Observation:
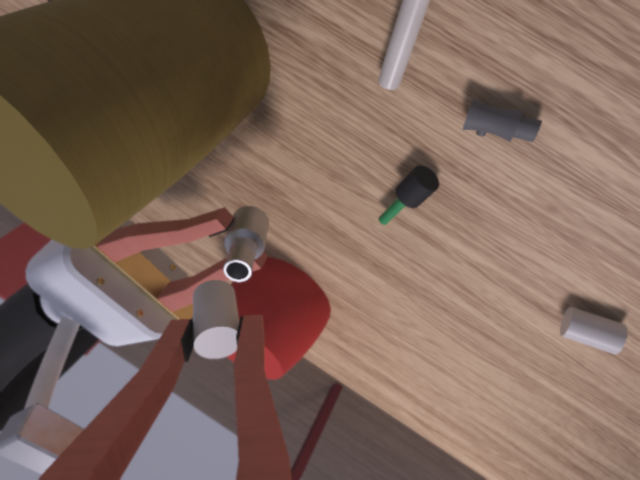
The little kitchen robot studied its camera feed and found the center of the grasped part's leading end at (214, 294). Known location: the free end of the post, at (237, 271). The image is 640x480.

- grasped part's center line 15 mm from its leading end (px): (216, 318)
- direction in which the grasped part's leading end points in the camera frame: [-0.27, -0.57, 0.78]
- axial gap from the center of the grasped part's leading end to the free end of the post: 17.9 mm
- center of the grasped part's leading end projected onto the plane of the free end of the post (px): (221, 270)
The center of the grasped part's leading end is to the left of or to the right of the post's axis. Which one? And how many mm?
left, 7.5 mm
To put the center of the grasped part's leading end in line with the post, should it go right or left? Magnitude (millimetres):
right, 7.5 mm
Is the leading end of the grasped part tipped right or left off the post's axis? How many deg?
left, 15.0°
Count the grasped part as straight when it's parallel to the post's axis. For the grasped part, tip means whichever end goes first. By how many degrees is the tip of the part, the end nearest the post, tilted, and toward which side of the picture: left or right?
15.0° to the left
